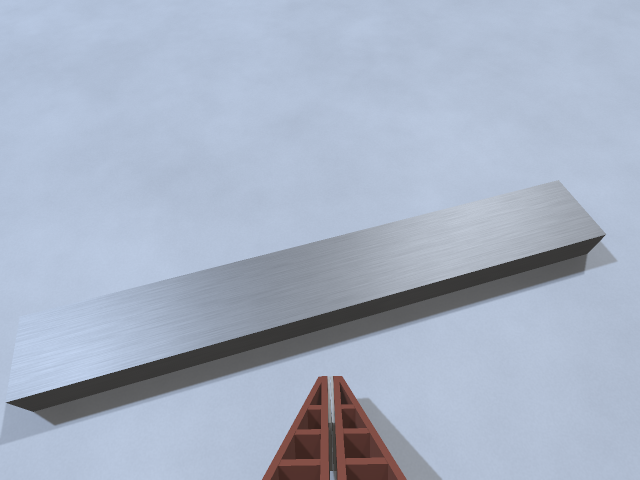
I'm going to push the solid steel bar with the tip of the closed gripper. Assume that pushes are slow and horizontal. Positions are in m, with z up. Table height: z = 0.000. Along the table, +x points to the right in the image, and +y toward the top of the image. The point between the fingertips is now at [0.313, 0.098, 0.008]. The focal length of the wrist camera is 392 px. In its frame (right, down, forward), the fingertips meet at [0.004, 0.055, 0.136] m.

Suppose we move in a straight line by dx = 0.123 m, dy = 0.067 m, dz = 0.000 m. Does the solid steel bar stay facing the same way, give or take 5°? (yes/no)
yes

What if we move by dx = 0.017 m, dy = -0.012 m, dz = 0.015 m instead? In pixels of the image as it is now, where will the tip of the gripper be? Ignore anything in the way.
[389, 427]
